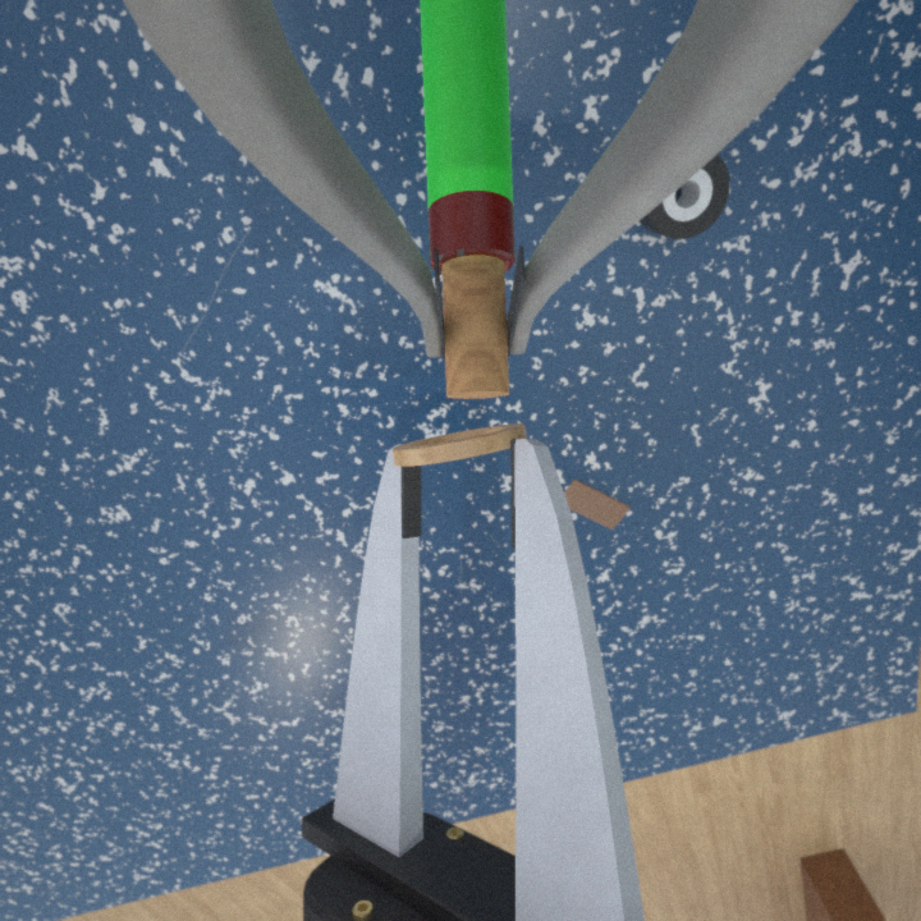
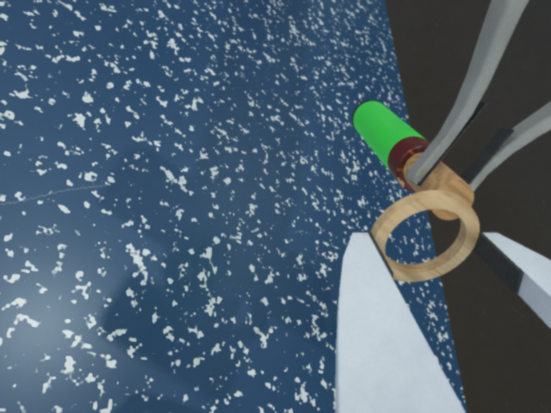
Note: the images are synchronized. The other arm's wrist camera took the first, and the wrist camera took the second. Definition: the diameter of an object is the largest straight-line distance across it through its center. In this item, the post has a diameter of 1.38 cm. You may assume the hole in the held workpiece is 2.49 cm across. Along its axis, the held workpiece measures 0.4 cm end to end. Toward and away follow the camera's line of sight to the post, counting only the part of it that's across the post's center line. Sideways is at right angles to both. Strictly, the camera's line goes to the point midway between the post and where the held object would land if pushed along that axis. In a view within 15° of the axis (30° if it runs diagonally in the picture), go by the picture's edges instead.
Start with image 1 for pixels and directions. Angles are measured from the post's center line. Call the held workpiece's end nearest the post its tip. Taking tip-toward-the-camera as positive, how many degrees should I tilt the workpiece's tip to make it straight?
-6 degrees
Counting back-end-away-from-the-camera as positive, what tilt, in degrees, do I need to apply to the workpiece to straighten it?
-6 degrees
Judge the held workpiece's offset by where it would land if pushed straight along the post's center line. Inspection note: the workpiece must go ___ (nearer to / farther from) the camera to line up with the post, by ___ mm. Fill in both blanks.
Nearer to, 13.4 mm
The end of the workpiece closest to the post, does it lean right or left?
It leans left.
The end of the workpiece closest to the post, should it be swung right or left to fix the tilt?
It should be swung right.
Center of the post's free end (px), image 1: [478, 395]
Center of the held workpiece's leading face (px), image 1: [457, 435]
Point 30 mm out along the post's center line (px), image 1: [483, 530]
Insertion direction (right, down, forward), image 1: [-0.04, -1.00, 0.00]
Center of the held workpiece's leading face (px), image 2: [420, 234]
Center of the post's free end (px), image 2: [452, 200]
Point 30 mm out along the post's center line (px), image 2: [500, 248]
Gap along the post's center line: 8.3 mm
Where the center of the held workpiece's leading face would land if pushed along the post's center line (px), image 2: [411, 222]
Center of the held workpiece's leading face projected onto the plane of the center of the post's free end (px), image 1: [456, 402]
